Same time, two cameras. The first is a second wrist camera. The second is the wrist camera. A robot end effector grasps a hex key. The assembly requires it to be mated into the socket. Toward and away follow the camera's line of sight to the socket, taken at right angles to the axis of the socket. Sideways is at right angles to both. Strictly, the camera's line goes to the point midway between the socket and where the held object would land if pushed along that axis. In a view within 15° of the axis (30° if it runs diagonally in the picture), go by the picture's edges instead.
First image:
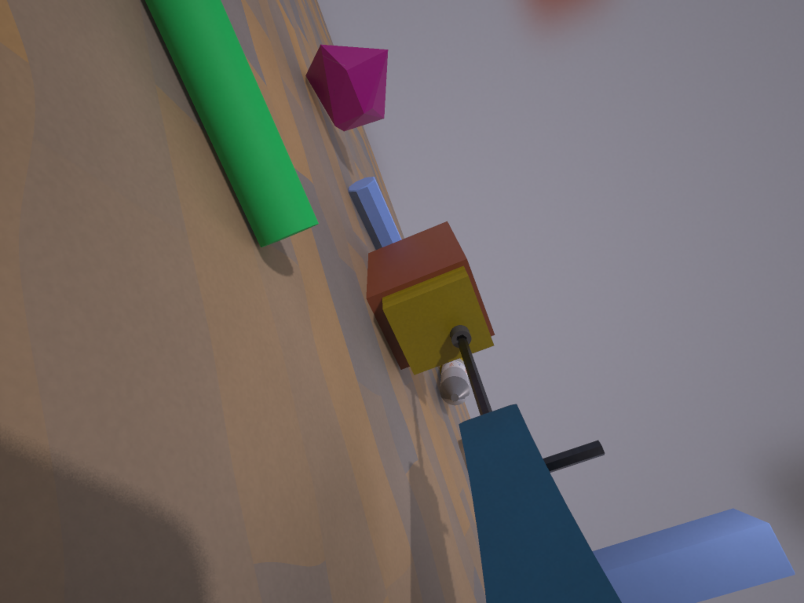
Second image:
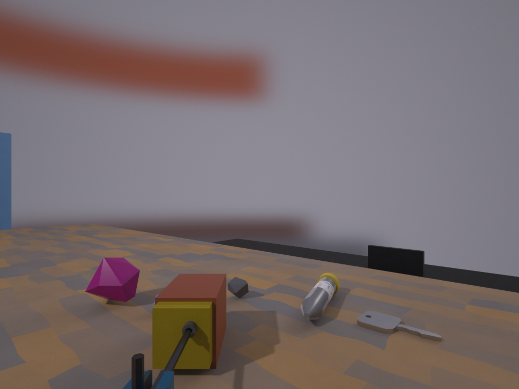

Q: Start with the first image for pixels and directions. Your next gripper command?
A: It's lined up and straight, so guide it straight in.
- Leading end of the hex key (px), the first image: (462, 341)
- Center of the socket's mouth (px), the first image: (461, 339)
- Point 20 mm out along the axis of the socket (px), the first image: (473, 376)
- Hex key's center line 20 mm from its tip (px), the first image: (474, 378)
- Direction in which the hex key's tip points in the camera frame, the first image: [-0.05, -0.42, 0.90]
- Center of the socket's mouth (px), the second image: (188, 331)
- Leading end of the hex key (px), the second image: (187, 332)
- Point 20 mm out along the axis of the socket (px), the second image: (176, 355)
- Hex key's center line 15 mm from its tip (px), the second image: (178, 350)
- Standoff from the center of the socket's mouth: 1.3 mm
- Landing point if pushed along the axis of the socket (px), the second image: (188, 331)
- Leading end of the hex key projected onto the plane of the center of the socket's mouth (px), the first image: (461, 339)
